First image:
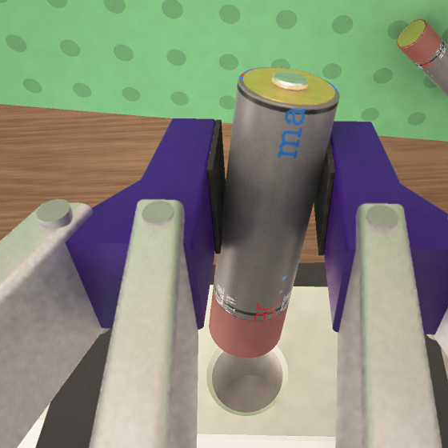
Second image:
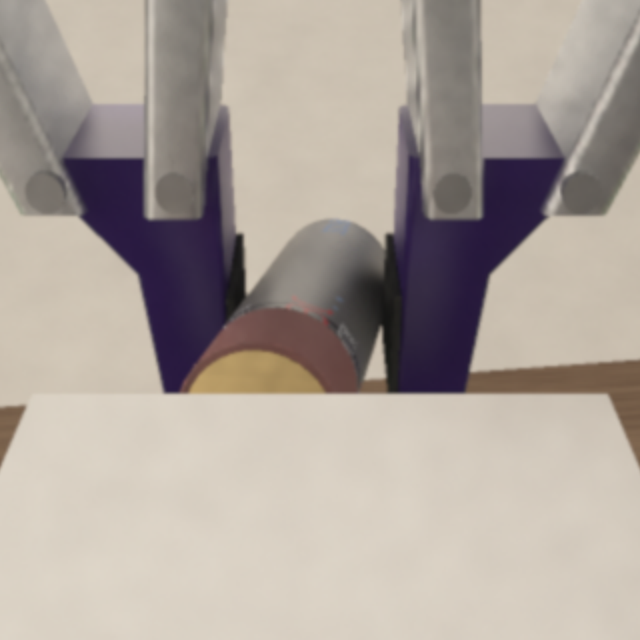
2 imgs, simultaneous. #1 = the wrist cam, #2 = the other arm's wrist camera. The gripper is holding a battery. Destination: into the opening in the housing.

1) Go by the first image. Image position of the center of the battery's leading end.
(245, 326)
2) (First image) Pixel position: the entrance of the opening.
(247, 372)
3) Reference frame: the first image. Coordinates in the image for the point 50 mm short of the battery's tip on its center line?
(276, 156)
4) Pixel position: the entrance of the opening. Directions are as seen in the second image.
(248, 562)
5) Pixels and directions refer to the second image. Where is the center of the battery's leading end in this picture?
(259, 427)
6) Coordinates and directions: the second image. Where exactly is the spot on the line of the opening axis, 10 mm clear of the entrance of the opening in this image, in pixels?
(253, 502)
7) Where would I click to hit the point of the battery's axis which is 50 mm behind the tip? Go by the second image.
(321, 305)
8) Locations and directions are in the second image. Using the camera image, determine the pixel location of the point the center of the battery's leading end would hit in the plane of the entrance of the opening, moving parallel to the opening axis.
(247, 560)
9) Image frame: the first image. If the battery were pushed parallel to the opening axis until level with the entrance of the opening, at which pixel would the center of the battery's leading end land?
(247, 373)
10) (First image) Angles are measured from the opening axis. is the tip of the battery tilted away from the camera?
no
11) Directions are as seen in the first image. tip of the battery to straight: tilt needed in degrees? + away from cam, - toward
+7°
